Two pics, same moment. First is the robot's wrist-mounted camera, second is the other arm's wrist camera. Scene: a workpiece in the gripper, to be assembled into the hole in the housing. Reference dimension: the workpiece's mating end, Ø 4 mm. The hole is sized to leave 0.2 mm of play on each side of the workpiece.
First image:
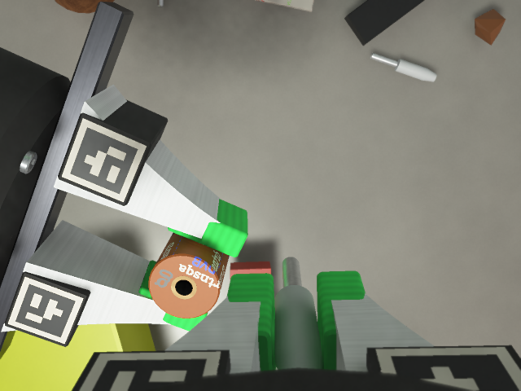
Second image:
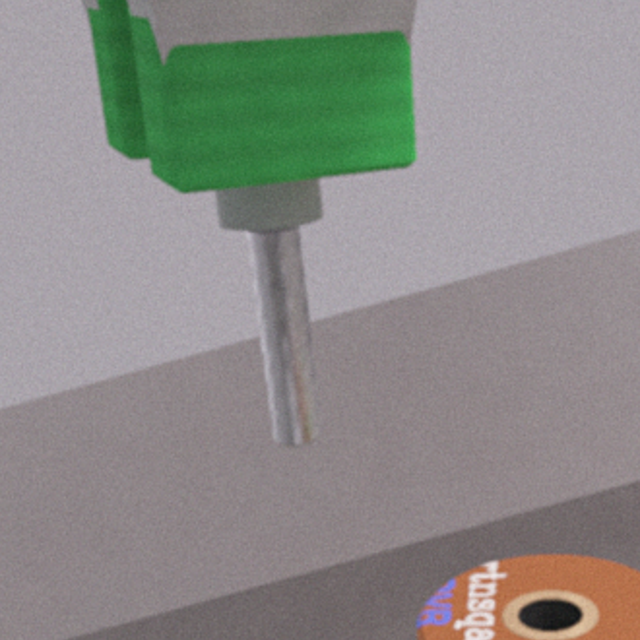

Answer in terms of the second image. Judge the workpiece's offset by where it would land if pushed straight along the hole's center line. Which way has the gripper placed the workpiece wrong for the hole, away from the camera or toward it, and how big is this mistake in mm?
Away from the camera, 22 mm.
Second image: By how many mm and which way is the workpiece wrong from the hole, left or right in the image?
17 mm left
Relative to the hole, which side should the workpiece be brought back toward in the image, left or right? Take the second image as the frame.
Right
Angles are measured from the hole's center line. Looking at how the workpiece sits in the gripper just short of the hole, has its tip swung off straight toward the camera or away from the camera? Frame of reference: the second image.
Its tip has swung 2° toward the camera.
